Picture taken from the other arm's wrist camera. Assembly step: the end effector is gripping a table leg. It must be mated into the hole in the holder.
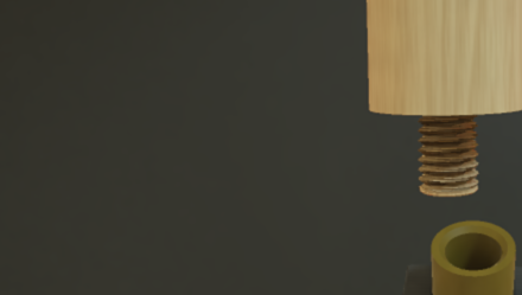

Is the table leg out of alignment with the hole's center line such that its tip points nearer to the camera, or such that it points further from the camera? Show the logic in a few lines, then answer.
If it were straight, the table leg would be seen about 56° from end-on
It's seen about 77° from end-on
Its tail end leans 77 - 56 = 21° further from the camera, so its tip points nearer to the camera
=> Nearer

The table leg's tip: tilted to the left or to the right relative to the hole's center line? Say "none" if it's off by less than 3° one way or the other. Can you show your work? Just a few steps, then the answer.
Tip at [448, 190]
20 mm back along its center line: [447, 68]
If it were straight, that would be at [447, 78]
The difference has a component of 1.2 px to the left
At about 6.5 px/mm, that's 1.2 / 6.5 = 0.2 mm
Its tail end leans asin(0.2 / 20) = 1° that way, so its tip points to the right
=> none

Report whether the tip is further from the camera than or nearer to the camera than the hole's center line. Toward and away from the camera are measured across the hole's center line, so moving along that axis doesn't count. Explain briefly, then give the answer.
Tip at [448, 190], hole at [473, 246]
Gap along the axis ≈ 13.2 mm
Pushed straight in, it lands at [449, 251]
Its miss has a component of 4.5 px nearer to the camera
Scale that way ≈ 3.67 px/mm
Offset = 4.5 / 3.67 = 1.2 mm
=> Nearer

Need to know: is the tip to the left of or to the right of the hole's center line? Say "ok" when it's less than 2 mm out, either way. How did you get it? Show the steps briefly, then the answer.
Tip at [448, 190], hole at [473, 246]
Gap along the axis ≈ 13.2 mm
Pushed straight in, it lands at [449, 251]
Its miss has a component of 23.6 px to the left
Scale that way ≈ 5.59 px/mm
Offset = 23.6 / 5.59 = 4.2 mm
=> Left
